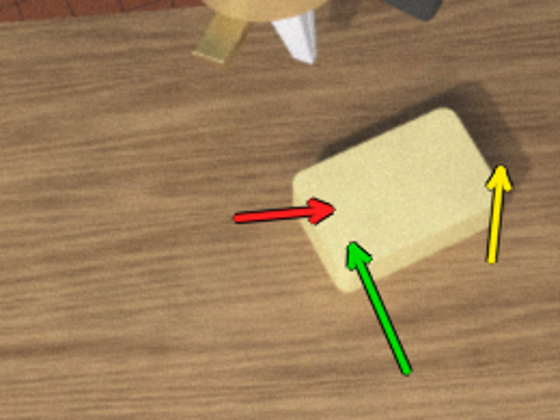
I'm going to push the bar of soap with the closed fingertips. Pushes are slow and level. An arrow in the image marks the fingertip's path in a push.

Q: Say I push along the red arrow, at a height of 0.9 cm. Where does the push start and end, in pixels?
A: From [237, 218] to [329, 209]

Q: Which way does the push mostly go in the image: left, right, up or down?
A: right

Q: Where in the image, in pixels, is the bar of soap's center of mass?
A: [396, 199]

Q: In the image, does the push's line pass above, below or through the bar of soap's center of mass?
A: Through it

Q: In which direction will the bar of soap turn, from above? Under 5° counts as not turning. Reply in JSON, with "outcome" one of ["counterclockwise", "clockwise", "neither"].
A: {"outcome": "neither"}
